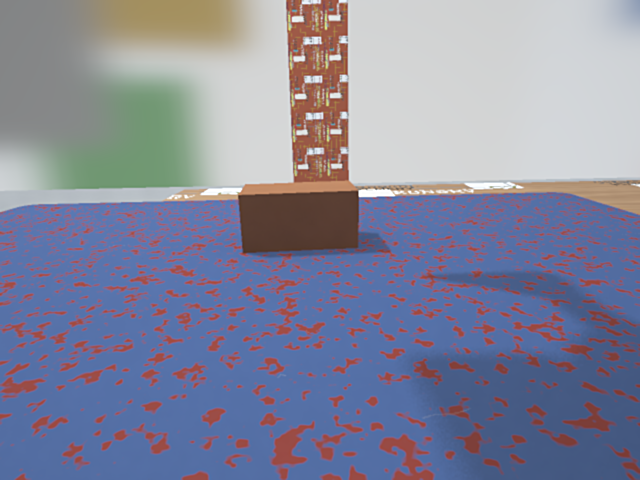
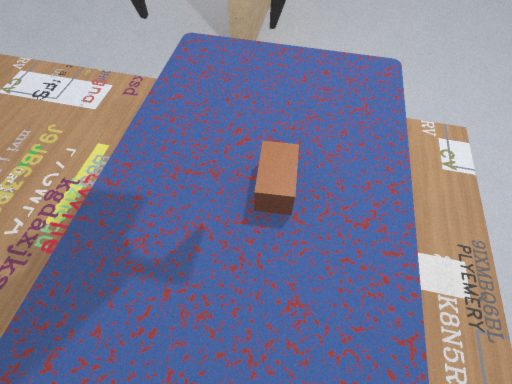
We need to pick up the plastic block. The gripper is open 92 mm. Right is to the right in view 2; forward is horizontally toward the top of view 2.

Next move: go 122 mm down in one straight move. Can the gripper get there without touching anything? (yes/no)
yes
